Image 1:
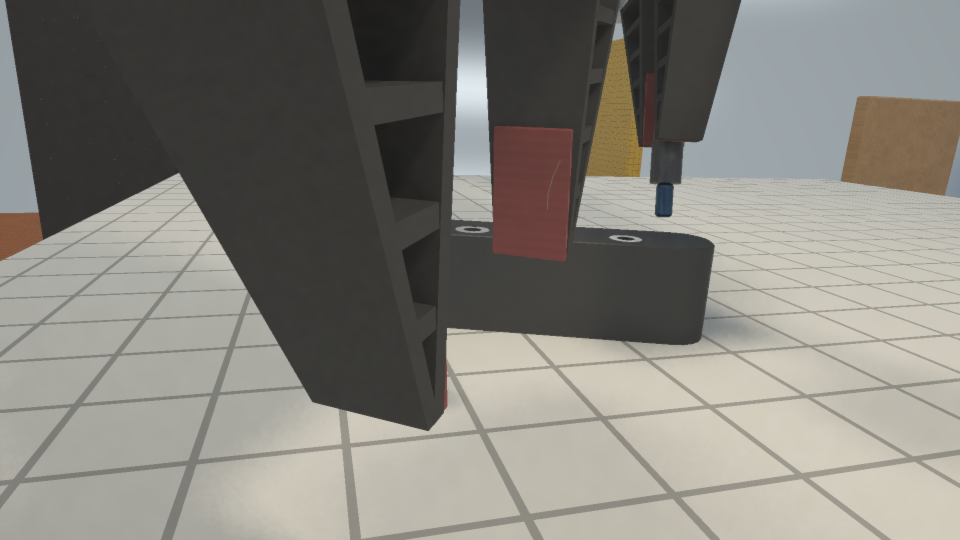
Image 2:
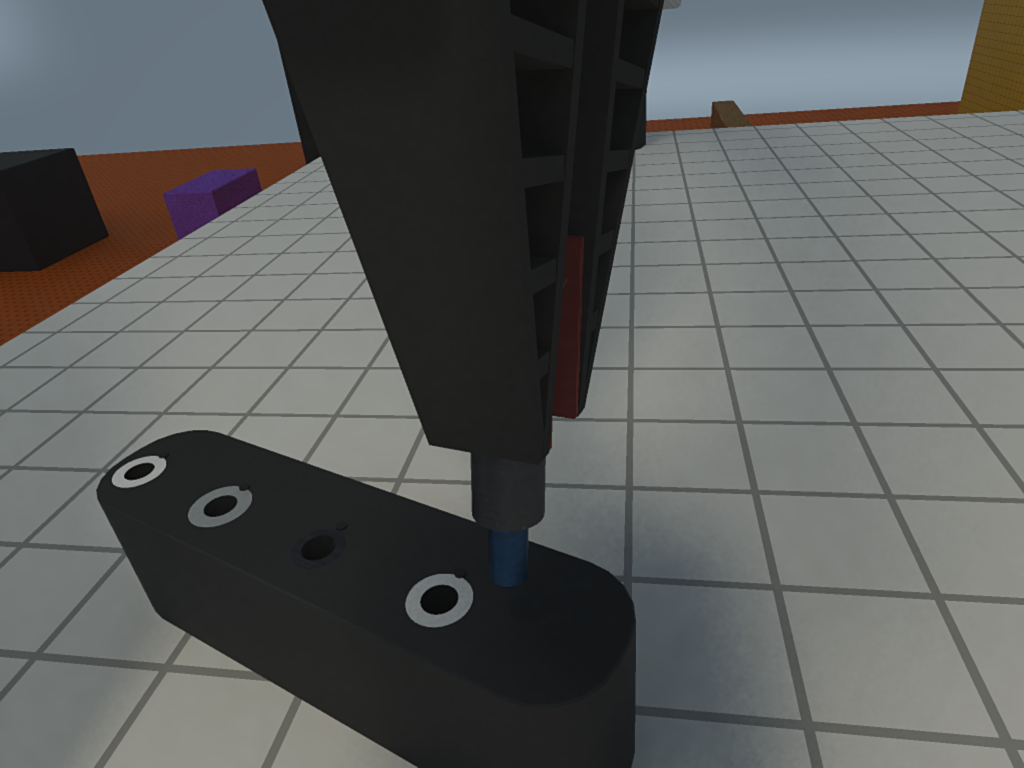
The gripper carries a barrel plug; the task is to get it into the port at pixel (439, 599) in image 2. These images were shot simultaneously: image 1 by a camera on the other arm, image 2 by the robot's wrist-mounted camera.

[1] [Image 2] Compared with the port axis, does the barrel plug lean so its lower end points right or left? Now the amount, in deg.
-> left, 7 deg
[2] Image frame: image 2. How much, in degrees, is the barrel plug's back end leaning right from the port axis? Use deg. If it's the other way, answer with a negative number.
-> 7
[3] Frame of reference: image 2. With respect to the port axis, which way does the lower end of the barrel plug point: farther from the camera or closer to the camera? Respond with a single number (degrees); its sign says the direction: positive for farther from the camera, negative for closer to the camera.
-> -10
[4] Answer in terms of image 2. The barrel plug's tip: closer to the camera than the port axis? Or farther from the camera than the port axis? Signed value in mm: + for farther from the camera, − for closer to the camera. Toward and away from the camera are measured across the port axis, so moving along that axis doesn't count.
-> -6
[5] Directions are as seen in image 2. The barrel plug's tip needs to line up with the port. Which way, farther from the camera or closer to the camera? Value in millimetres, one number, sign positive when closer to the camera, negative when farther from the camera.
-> -6
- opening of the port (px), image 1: [625, 238]
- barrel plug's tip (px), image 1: [663, 217]
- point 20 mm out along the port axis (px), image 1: [632, 177]
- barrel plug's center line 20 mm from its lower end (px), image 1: [666, 155]
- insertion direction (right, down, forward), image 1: [-0.04, 0.96, 0.26]
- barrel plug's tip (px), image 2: [508, 579]
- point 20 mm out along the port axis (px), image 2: [418, 498]
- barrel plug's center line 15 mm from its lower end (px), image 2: [508, 485]
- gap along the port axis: 7 mm
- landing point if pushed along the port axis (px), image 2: [512, 615]
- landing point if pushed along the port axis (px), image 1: [660, 239]
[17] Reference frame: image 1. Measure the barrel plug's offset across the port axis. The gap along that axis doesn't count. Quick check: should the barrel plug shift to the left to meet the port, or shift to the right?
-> It should shift to the left.
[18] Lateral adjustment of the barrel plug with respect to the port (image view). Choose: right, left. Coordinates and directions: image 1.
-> Left
